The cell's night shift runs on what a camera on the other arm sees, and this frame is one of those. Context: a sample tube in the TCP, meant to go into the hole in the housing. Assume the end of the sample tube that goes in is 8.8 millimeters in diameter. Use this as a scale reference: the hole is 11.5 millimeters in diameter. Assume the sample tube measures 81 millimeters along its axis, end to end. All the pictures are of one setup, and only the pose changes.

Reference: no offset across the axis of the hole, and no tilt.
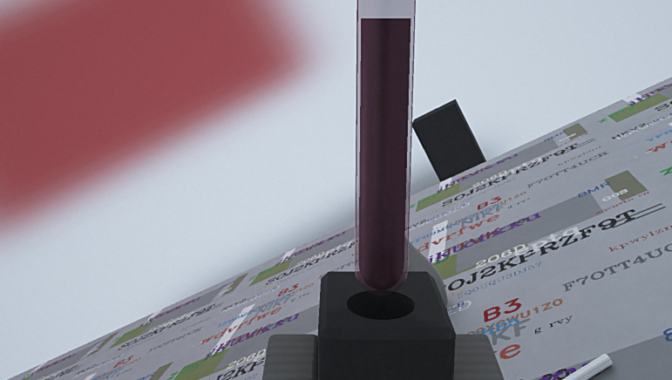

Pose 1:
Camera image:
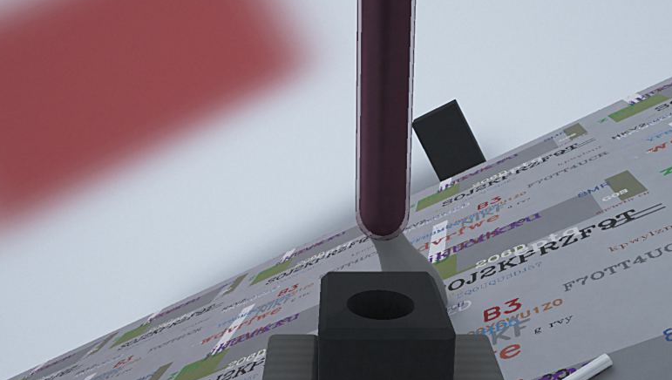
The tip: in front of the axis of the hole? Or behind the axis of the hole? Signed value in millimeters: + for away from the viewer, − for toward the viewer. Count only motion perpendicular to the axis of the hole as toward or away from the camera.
0

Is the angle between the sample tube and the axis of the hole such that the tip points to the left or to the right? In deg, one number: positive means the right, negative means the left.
0.0

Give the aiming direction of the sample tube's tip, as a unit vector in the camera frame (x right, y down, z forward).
[0.00, 0.97, 0.23]

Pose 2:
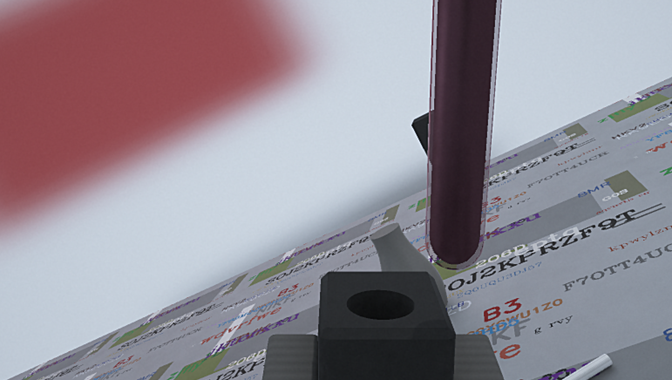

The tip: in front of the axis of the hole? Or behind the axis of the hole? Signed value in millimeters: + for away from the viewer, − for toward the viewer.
-5

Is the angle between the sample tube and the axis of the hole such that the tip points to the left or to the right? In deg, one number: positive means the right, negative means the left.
0.2

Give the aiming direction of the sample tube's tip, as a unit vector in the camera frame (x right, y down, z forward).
[0.03, 0.93, 0.38]

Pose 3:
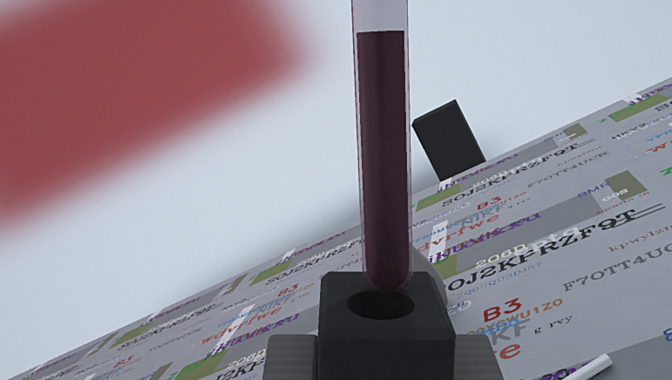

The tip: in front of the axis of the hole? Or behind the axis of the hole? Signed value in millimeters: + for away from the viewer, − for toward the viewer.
5

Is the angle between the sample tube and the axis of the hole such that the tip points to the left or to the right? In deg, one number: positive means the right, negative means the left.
2.8

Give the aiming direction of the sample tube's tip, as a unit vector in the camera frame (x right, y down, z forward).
[0.05, 0.97, 0.24]

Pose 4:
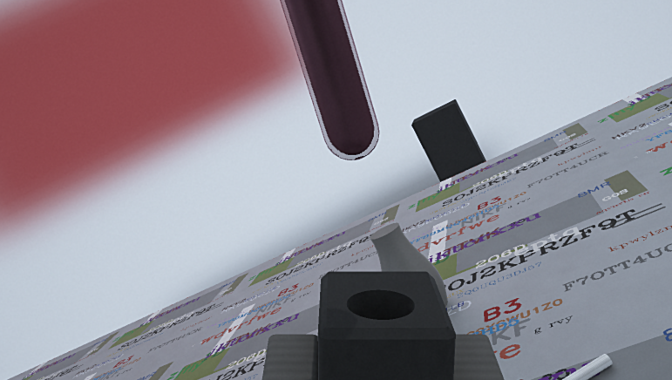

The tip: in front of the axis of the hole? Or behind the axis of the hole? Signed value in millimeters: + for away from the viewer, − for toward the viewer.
-1

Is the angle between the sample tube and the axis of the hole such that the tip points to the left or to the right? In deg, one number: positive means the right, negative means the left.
17.0

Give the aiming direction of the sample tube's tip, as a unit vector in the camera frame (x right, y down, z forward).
[0.29, 0.92, 0.24]
